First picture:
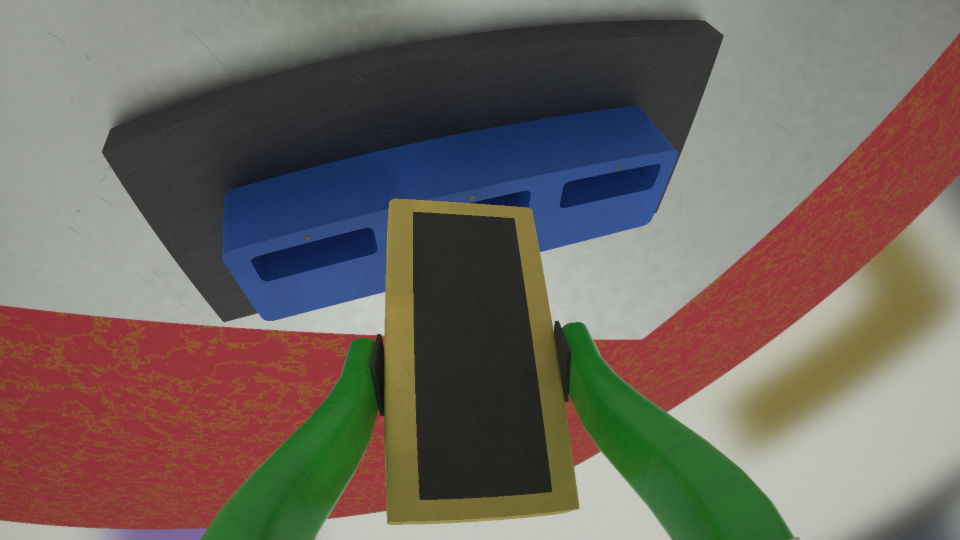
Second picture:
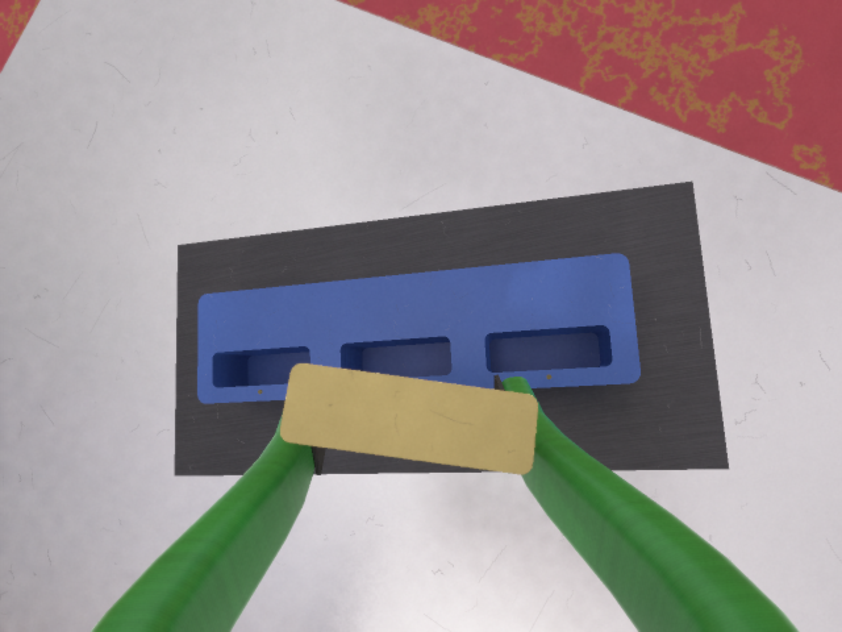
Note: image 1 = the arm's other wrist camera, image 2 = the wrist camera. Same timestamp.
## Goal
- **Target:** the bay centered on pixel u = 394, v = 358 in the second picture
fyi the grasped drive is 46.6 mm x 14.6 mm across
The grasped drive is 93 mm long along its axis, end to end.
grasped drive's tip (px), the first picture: (459, 217)
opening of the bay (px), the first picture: (472, 216)
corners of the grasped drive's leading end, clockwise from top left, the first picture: (389, 198), (534, 207), (522, 234), (387, 226)
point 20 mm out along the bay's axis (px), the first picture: (488, 255)
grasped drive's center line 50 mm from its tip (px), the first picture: (470, 360)
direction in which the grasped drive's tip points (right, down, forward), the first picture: [-0.08, -0.84, 0.53]
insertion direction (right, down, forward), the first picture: [-0.31, -0.78, 0.54]
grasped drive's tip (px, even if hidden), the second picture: (409, 413)
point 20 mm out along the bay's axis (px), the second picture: (380, 356)
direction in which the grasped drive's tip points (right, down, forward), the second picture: [-0.02, 0.17, 0.99]
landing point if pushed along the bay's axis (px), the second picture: (419, 410)
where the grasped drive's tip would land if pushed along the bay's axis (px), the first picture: (445, 181)

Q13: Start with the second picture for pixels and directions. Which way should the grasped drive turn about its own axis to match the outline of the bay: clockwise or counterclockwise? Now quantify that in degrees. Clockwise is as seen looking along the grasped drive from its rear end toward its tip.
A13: counterclockwise, 10.3 deg

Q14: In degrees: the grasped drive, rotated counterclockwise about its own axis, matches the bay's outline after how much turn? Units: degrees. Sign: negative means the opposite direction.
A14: 10.3

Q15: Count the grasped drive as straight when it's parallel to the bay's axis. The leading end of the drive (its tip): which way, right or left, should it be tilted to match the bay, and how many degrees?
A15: Right, 13.2°

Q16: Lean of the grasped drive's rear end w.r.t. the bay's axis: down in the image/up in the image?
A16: up

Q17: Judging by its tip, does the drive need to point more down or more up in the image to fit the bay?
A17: up

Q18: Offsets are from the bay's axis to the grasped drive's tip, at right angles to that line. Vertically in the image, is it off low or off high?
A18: Low

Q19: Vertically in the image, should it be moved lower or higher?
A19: Higher

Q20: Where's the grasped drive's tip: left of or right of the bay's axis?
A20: right

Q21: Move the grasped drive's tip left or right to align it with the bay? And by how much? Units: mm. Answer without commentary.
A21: left, 10.8 mm

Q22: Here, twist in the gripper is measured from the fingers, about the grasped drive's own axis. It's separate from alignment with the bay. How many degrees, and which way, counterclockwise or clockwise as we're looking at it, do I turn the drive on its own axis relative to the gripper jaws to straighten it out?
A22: 12.2 degrees counterclockwise
